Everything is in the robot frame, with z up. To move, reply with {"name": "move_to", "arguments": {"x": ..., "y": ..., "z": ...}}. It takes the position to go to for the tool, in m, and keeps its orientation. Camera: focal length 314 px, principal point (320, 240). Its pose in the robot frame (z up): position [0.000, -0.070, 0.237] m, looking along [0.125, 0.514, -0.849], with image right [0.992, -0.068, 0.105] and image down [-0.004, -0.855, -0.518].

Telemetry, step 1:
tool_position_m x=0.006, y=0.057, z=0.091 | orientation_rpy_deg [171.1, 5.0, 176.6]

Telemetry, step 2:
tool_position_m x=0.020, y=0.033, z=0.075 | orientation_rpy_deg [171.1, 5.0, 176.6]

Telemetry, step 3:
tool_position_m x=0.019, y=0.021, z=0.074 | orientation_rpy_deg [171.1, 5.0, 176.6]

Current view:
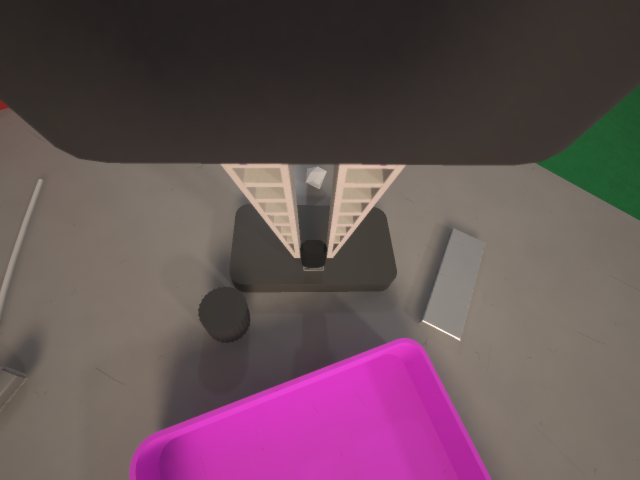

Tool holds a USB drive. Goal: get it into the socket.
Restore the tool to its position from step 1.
{"name": "move_to", "arguments": {"x": 0.006, "y": 0.057, "z": 0.091}}
